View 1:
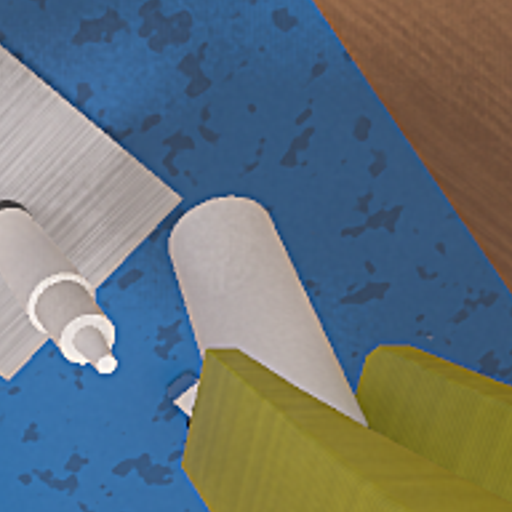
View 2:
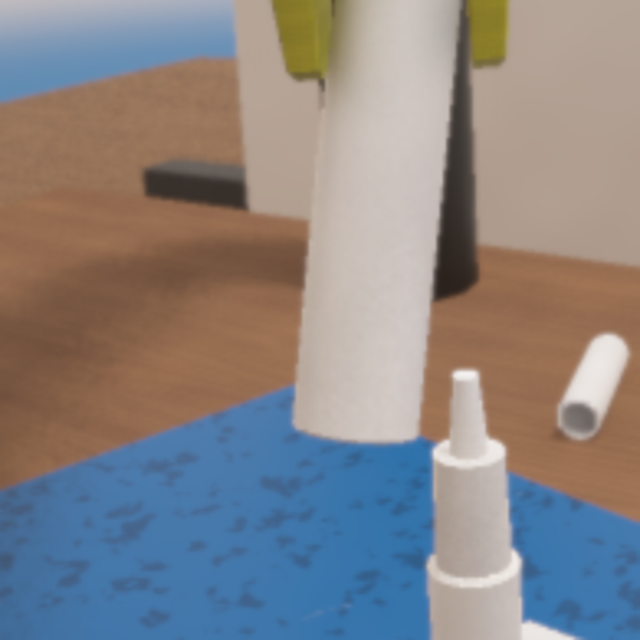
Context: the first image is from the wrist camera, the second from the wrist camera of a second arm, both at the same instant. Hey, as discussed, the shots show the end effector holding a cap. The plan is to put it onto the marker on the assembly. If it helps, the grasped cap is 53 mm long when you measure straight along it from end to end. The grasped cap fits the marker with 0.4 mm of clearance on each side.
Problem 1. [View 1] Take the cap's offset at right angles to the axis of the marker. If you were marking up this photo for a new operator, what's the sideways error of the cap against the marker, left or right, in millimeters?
Right, 10.9 mm

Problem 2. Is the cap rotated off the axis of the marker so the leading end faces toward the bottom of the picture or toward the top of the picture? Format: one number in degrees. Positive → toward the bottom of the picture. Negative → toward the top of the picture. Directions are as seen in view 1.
-15

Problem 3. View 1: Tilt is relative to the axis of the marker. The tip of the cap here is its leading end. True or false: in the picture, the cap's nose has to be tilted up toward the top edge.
False

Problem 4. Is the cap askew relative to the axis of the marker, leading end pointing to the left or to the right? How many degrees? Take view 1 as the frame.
8 degrees right

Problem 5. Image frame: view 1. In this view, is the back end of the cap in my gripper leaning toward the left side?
Yes

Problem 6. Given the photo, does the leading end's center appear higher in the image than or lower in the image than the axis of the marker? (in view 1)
higher

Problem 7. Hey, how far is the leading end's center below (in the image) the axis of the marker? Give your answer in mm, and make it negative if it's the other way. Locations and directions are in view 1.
-20.9

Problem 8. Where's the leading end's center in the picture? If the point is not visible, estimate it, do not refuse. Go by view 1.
(219, 237)

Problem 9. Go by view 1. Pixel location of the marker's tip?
(106, 364)

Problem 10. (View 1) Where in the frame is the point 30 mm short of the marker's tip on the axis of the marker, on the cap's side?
(181, 464)

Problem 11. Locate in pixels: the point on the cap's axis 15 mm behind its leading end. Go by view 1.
(242, 299)

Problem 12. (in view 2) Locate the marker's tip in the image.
(465, 374)

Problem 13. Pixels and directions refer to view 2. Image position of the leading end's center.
(354, 431)

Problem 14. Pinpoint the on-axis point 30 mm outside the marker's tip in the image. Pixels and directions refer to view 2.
(455, 124)

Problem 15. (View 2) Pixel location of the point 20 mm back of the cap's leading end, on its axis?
(373, 239)

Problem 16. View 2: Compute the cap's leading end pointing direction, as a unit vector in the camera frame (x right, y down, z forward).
[-0.10, 0.99, 0.05]

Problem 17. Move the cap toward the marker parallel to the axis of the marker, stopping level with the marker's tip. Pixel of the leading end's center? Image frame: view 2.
(356, 452)

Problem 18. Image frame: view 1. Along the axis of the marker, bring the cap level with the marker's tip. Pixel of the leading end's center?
(212, 232)

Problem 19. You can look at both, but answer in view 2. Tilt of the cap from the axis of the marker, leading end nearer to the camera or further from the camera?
nearer
